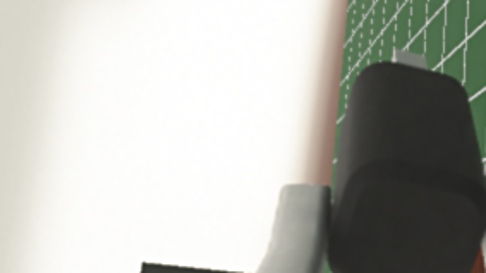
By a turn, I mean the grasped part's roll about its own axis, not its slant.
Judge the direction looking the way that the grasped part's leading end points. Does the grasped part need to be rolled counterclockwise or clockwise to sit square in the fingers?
counterclockwise
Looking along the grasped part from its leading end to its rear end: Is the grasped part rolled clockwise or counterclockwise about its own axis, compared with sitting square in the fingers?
counterclockwise
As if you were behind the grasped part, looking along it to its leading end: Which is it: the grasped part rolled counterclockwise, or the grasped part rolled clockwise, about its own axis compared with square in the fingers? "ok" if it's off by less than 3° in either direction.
clockwise
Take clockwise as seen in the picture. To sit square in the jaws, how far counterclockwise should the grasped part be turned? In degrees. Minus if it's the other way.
13
